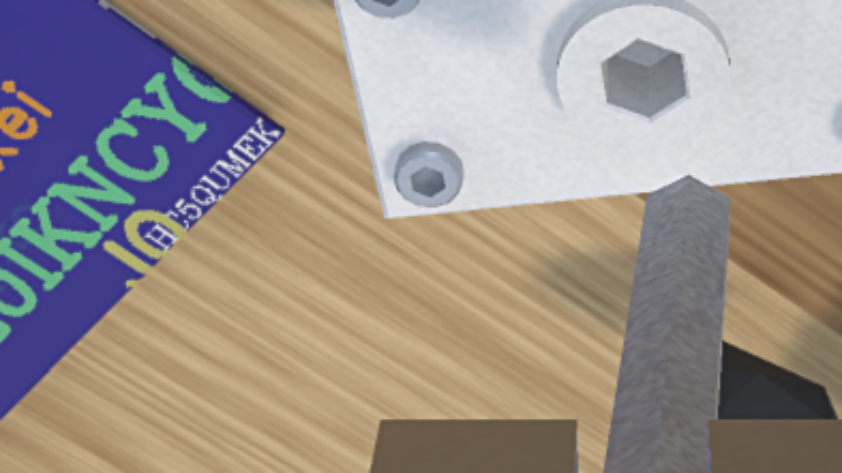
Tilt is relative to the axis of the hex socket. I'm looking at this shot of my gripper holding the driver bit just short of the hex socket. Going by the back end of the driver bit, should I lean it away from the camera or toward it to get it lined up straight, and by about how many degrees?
Away from the camera, 10°
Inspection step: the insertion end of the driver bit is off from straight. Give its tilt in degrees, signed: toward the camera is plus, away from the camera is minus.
-10°
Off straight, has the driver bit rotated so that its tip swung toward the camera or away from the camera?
Away from the camera
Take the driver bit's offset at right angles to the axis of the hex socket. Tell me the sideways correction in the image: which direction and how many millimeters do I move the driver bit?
Left, 3.6 mm
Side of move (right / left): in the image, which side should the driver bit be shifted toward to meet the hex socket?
Left
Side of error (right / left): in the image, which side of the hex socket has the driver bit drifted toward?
Right
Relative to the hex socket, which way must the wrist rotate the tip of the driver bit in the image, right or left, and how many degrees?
Left, 4 degrees
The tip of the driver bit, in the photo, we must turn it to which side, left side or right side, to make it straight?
left
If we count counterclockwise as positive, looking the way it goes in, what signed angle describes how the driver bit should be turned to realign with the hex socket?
7°
